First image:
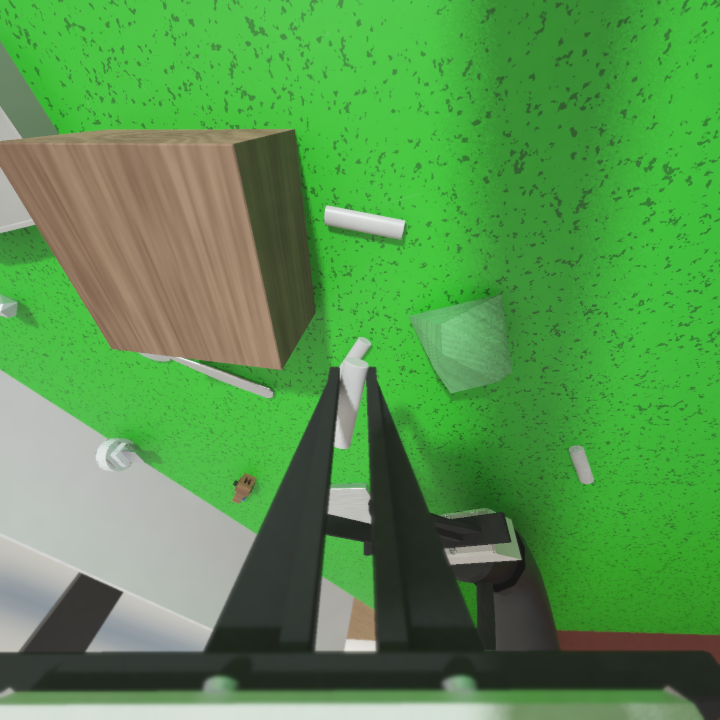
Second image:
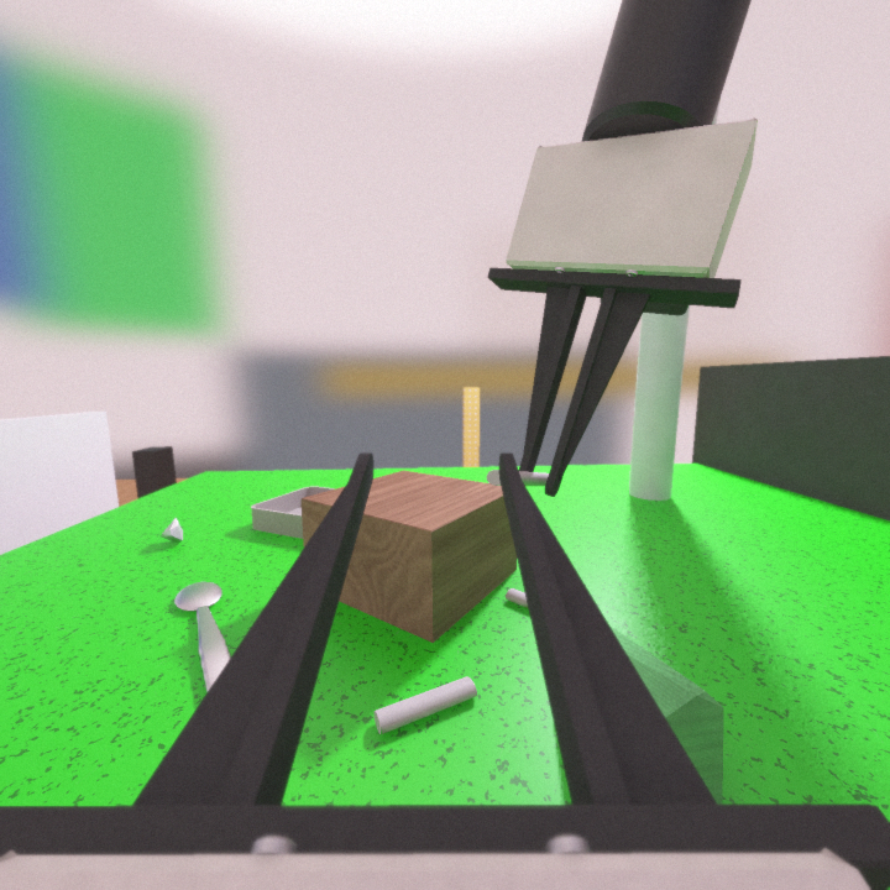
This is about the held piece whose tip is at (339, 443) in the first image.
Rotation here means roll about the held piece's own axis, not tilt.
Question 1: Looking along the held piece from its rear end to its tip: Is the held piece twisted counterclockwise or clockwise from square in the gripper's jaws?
clockwise

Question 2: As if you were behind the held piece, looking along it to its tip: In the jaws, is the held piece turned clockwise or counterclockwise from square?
clockwise

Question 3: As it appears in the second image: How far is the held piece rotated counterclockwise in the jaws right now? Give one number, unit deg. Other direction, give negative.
16

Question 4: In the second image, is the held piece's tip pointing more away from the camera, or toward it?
toward
